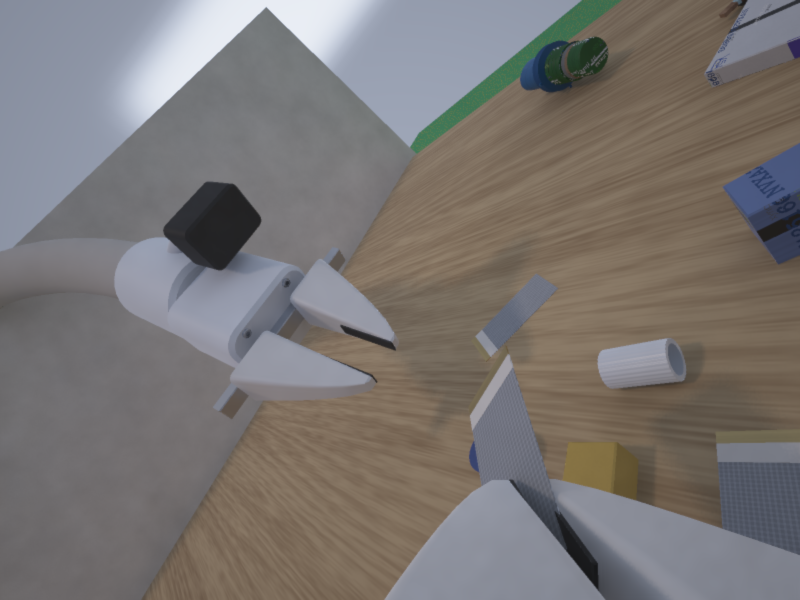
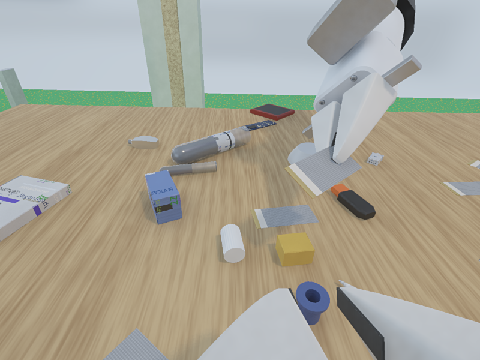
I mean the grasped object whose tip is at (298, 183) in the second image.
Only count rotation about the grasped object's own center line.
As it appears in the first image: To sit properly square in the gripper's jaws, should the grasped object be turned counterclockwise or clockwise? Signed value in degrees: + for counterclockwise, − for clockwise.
+21.3
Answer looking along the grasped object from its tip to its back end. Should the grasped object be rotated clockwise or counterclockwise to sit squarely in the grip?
Clockwise
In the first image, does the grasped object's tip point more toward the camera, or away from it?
Away
